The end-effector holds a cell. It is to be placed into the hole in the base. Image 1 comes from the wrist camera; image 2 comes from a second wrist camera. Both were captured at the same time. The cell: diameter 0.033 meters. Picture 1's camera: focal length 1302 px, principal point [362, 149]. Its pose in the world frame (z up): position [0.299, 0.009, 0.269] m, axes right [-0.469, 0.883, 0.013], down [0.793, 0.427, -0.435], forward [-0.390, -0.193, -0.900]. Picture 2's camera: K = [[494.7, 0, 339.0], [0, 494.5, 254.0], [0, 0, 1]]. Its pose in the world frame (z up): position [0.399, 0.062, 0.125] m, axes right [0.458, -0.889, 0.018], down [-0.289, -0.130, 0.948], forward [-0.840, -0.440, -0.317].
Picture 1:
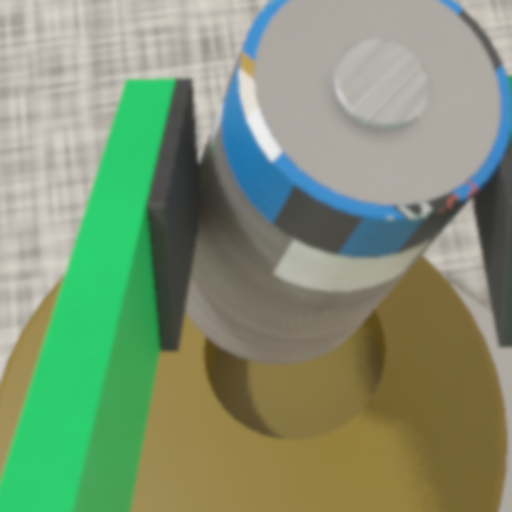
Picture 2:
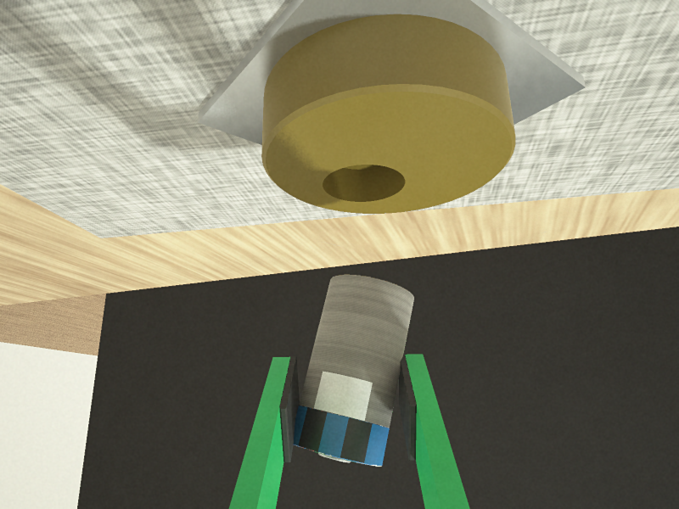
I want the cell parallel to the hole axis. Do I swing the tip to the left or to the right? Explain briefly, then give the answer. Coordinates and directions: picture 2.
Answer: Tip at [372, 289]
50 mm back along its center line: [342, 422]
If it were straight, that would be at [377, 426]
The difference has a component of 34.7 px to the left
At about 2.82 px/mm, that's 34.7 / 2.82 = 12.3 mm
Its rear end leans asin(12.3 / 50) = 14° that way, so its tip points to the right
=> Left

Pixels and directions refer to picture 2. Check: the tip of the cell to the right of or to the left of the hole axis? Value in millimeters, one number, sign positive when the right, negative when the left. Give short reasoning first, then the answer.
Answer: Tip at [372, 289], hole at [363, 184]
Gap along the axis ≈ 44.6 mm
Pushed straight in, it lands at [367, 185]
Its miss has a component of 4.1 px to the right
Scale that way ≈ 2.42 px/mm
Offset = 4.1 / 2.42 = 1.7 mm
=> +1.7

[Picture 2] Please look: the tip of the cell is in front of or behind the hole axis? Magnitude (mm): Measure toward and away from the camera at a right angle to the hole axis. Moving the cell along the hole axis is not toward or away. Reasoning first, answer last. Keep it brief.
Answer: Picture 2: tip at [372, 289], hole at [363, 184]
Picture 1: tip at [274, 262], hole at [294, 349]
Let g be the gap along the axis, d the offset away from picture 2's camera, and s the offset to the right in picture 2
s ≈ 1.7 mm
In picture 2 it looks 40.2 mm out along the axis: 0.9 g + 0.44 d = 40.2
In picture 1 it looks 13.8 mm out along the axis: 0.3 g + 0.95 d + 0.07 s = 13.8
Solving: g = 44.5 mm, d = 0.3 mm
=> Behind, 0.3 mm

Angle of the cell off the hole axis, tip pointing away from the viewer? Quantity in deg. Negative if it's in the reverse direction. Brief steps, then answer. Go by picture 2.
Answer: If it were straight, the cell would be seen about 76° from end-on
It's seen about 75° from end-on
Its rear end leans 76 - 75 = 1° toward the viewer, so its tip points away from the viewer
=> +1
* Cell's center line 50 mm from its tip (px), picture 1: [356, 126]
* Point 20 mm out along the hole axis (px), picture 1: [291, 315]
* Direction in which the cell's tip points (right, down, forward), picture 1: [-0.26, 0.41, 0.87]
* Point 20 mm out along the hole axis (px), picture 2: [365, 229]
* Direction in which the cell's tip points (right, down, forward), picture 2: [0.23, -0.92, 0.32]
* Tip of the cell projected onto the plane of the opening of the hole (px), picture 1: [285, 347]
